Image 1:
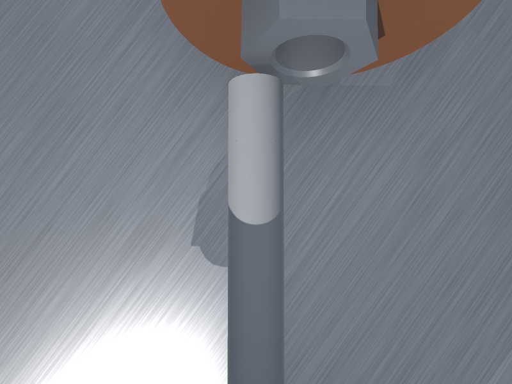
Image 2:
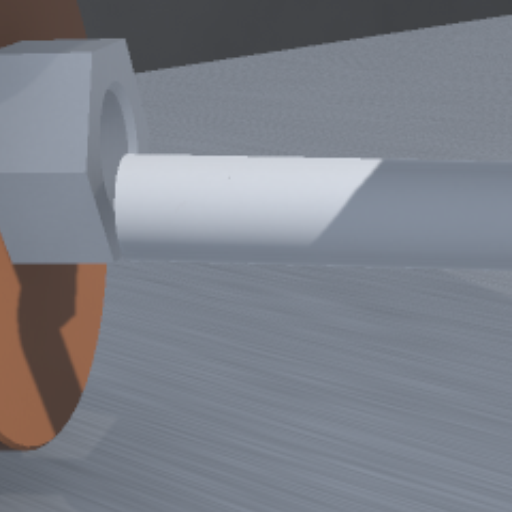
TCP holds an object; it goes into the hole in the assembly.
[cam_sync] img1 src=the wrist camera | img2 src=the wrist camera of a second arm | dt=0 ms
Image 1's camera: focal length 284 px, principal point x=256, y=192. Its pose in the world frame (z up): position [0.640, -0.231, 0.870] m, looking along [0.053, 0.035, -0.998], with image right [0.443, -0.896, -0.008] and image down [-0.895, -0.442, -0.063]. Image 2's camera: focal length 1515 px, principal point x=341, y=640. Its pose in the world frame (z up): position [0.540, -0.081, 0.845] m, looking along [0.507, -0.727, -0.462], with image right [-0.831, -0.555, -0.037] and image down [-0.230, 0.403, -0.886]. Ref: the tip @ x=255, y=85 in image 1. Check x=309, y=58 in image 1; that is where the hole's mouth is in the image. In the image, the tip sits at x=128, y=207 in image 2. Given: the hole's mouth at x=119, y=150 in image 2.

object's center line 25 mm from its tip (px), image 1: x=255, y=198
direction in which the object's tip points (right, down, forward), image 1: [0.00, -1.00, 0.03]
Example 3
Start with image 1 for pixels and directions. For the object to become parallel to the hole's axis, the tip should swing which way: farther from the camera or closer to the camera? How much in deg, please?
2 degrees farther
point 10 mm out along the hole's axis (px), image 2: x=198, y=149
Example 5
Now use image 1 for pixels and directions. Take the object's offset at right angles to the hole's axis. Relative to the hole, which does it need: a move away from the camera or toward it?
toward
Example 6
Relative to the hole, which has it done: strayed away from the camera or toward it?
away
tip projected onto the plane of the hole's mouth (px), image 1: x=256, y=69
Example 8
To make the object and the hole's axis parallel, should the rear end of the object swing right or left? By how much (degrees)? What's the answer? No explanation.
1 degree left
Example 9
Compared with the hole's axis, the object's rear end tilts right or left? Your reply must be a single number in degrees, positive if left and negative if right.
-1
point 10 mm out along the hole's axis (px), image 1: x=308, y=106
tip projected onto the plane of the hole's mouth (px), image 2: x=98, y=208
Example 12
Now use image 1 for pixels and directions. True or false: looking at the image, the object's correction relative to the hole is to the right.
True
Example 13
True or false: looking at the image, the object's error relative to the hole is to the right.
False
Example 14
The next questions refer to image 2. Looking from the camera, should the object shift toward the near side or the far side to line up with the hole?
Far side
